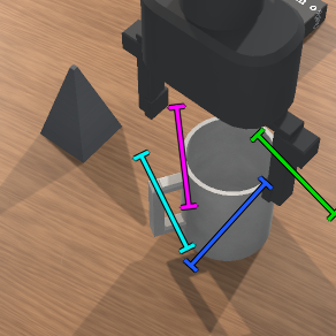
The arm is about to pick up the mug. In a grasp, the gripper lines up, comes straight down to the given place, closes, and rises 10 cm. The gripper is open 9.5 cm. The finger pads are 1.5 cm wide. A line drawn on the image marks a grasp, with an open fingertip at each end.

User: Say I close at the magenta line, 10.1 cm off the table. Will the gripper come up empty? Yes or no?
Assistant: Yes
